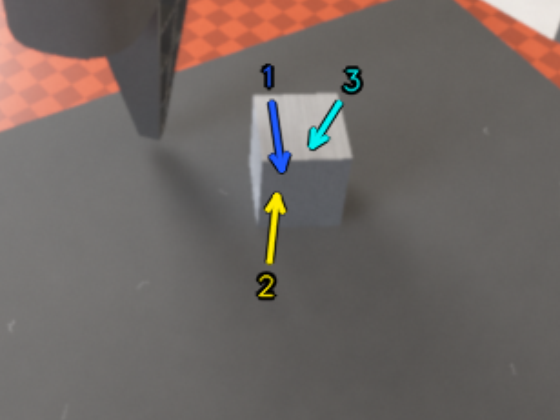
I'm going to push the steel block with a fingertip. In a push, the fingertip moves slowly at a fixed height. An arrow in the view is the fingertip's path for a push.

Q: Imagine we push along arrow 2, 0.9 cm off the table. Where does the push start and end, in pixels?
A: From (269, 261) to (276, 196)

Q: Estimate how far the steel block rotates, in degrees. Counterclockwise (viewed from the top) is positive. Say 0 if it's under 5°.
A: -23
